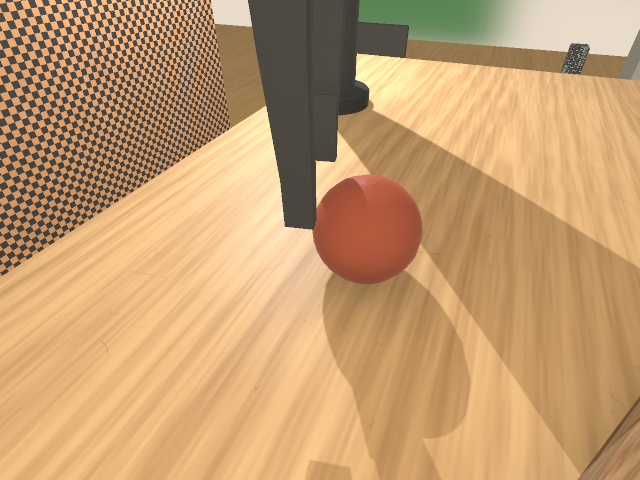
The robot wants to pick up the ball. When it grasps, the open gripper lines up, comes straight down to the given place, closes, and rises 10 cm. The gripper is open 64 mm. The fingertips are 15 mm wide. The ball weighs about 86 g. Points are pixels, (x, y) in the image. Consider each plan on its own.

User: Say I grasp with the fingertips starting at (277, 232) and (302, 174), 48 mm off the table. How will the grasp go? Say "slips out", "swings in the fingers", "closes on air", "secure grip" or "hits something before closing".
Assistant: closes on air

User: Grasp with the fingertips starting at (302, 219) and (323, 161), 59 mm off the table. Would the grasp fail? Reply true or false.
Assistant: true
